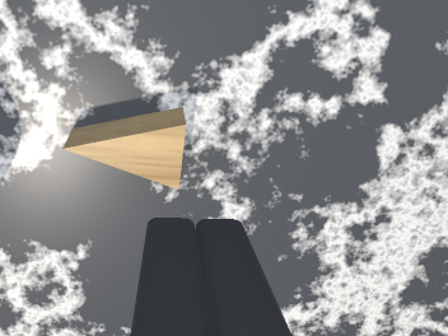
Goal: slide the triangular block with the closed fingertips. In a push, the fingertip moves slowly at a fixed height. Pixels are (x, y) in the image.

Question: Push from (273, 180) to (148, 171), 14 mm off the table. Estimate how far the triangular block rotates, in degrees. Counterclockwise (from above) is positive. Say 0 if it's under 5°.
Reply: -35
